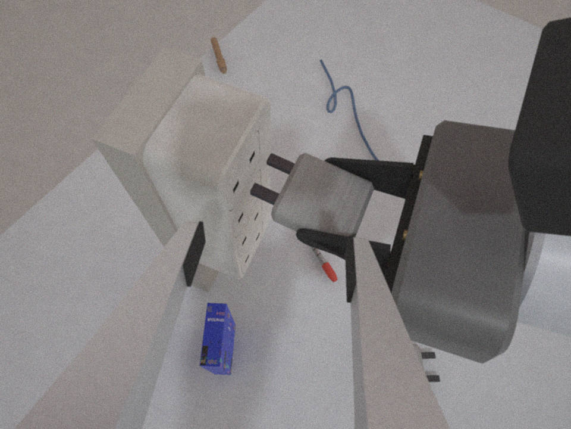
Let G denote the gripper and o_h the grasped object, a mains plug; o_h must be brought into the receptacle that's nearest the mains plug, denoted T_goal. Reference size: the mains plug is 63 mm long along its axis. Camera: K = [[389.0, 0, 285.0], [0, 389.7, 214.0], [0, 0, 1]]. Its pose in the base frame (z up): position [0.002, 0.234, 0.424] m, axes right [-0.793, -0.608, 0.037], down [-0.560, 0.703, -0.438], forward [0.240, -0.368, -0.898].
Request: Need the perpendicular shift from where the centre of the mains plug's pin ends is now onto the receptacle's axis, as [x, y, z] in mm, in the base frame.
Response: [-0.8, 3.1, 0.8]

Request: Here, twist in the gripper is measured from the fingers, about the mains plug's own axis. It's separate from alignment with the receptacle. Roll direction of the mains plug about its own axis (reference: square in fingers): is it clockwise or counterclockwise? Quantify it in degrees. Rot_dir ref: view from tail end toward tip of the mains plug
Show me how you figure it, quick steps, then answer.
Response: Across its tip, its midline runs from (249,192) to (270,154)
Square in the fingers, that would run from (249,193) to (270,153)
So it's rolled about 2° clockwise
Answer: Clockwise, 2°

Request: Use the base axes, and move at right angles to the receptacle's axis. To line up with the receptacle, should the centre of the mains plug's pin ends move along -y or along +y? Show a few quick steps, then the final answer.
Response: Move toward the bottom of the picture ≈ 2.5 mm, along [-0.23, 0.84, -0.49]
Move to the far side ≈ -2.3 mm, along [0.13, -0.47, -0.87]
y: 2.5 × 0.84 + -2.3 × -0.47 = 3.2 mm
Answer: +y

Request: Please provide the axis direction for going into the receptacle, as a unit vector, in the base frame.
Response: [0.97, 0.26, 0.00]

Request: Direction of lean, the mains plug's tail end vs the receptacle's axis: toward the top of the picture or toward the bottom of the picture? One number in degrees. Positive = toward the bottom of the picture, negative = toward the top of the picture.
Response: 4

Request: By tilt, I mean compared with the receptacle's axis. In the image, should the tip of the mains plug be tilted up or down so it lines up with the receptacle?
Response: down
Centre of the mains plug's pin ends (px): (260,173)
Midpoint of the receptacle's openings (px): (244,171)
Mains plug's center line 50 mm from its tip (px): (339,209)
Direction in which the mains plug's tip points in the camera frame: [-0.91, -0.42, 0.06]
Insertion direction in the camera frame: [-0.92, -0.36, 0.14]
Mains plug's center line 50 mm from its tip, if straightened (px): (341,203)
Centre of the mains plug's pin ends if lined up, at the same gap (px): (258,176)
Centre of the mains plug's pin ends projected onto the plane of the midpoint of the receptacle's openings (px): (246,167)
